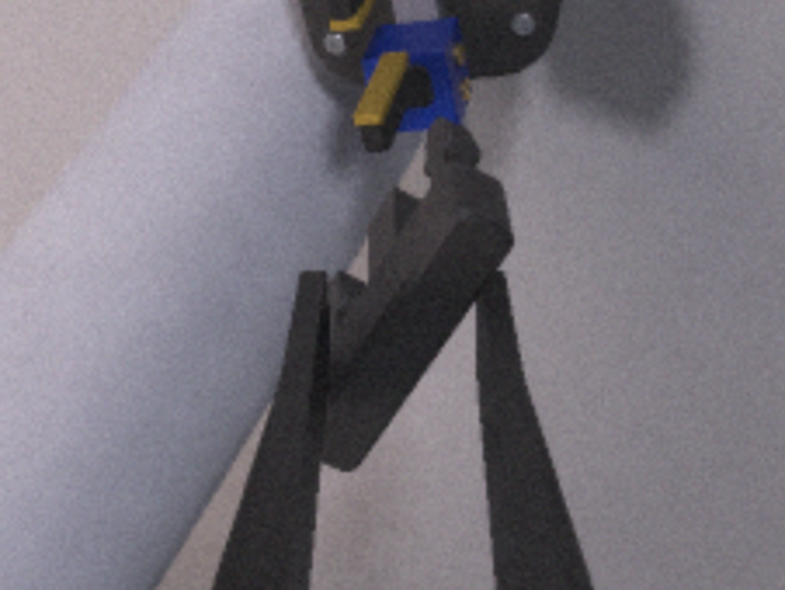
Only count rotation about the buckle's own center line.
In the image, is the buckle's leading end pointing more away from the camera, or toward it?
Away
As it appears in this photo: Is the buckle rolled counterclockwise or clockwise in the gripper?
Clockwise
